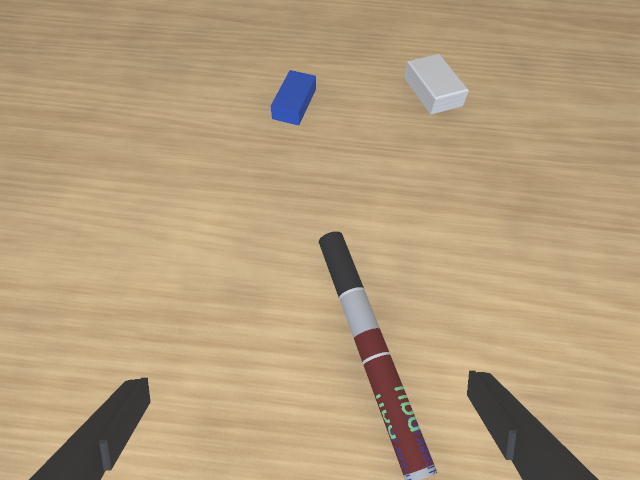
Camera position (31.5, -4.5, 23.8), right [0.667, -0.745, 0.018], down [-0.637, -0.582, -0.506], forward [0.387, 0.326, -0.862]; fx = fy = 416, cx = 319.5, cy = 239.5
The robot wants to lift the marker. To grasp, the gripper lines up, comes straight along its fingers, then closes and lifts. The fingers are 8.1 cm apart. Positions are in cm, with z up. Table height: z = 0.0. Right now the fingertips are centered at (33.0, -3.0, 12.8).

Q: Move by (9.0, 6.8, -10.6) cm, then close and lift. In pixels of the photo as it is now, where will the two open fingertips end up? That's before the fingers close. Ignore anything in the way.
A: (262, 230) and (394, 229)

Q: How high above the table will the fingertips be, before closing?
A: 2.2 cm

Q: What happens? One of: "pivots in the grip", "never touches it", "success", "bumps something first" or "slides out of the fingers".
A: never touches it

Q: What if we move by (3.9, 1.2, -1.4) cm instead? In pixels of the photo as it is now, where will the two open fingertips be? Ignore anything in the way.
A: (241, 280) and (485, 276)

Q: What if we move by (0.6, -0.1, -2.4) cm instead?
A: (192, 391) and (454, 385)

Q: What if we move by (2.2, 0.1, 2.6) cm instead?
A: (190, 286) and (551, 281)

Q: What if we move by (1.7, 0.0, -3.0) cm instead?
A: (223, 366) and (465, 361)

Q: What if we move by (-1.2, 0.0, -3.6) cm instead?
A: (156, 440) and (411, 434)

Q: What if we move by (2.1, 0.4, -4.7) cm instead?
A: (232, 362) and (447, 358)

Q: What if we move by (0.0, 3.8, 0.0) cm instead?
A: (67, 295) and (354, 291)

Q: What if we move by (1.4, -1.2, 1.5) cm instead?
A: (212, 366) and (565, 359)
